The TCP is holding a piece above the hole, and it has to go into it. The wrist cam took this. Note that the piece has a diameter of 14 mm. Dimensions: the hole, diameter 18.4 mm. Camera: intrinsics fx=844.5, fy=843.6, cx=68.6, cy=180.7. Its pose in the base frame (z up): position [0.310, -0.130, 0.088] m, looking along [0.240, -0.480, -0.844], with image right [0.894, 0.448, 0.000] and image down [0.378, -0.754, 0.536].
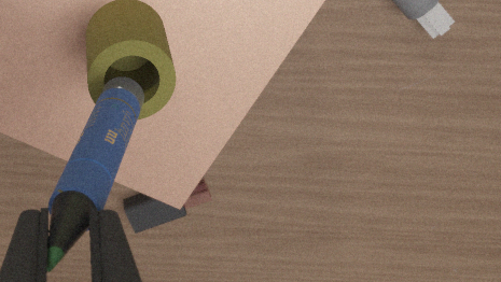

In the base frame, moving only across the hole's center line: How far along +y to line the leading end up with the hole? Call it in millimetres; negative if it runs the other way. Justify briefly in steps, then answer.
Move right ≈ 3.2 mm, along [0.81, 0.58, 0.00]
Move farther from the camera ≈ -2.9 mm, along [0.58, -0.81, 0.00]
y: 3.2 × 0.58 + -2.9 × -0.81 = 4.2 mm
Answer: 4.2

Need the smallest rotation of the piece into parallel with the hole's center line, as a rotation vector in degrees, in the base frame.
[-6, 13, 0]

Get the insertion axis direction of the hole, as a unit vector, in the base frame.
[0.00, 0.00, -1.00]

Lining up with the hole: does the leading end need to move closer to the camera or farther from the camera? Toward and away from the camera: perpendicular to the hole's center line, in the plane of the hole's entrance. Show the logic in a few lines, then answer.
Leading end at [123, 95], hole at [131, 81]
Gap along the axis ≈ 3.3 mm
Pushed straight in, it lands at [123, 90]
Its miss has a component of 7.9 px farther from the camera
Scale that way ≈ 2.74 px/mm
Offset = 7.9 / 2.74 = 2.9 mm
Answer: closer

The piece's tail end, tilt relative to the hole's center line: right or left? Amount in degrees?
14 deg left

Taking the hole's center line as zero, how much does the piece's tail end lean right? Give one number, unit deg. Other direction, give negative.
-14

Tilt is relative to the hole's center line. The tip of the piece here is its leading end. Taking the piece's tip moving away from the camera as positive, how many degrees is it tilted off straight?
3°

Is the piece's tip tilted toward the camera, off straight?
No.

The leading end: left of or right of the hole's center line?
left

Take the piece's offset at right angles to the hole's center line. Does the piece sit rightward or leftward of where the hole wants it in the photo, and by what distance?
Leftward, 3.2 mm

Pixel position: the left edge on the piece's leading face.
[105, 95]

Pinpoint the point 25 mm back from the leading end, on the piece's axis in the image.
[108, 130]

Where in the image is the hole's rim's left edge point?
[103, 85]

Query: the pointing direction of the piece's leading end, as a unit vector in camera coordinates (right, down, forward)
[0.24, -0.51, 0.82]

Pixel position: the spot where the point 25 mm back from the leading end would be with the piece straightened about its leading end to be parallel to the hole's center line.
[128, 132]

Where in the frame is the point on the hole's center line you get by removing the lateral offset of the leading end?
[132, 85]
